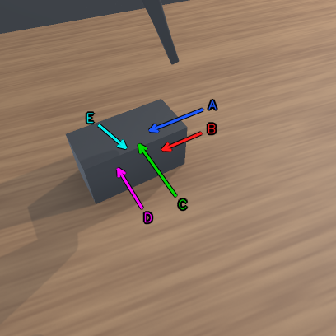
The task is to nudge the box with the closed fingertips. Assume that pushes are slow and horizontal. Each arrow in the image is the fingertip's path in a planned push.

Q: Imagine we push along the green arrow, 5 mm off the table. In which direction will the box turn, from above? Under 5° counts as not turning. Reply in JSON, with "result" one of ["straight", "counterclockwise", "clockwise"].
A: {"result": "counterclockwise"}
